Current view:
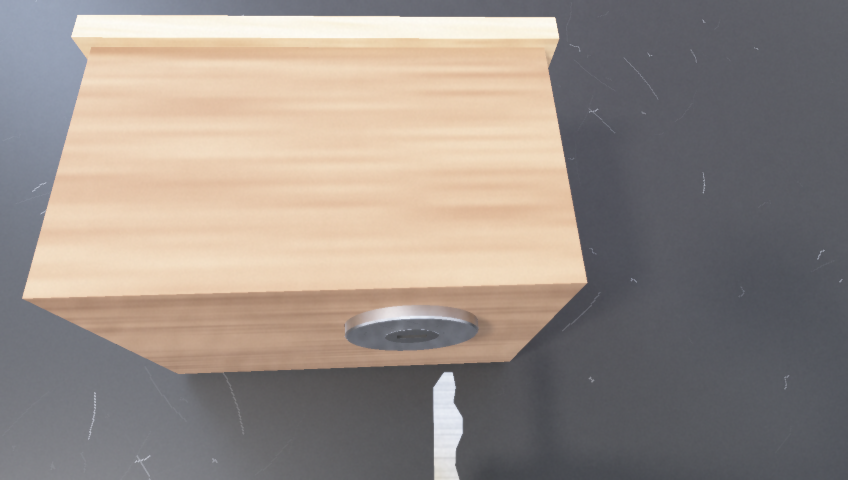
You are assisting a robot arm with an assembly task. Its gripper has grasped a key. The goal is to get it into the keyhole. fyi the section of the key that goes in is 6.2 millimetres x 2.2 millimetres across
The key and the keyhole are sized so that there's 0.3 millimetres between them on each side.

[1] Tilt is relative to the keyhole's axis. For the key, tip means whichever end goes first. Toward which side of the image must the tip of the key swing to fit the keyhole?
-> Left
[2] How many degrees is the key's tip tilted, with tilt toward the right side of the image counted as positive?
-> 3°
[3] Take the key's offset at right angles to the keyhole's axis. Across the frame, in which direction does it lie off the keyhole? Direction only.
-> right
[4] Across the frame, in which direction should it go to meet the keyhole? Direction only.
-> left
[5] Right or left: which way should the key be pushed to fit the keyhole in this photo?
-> It should be pushed to the left.
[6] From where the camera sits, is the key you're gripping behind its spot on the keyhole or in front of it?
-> In front
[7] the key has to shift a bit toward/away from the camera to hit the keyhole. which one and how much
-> away, 3.4 mm
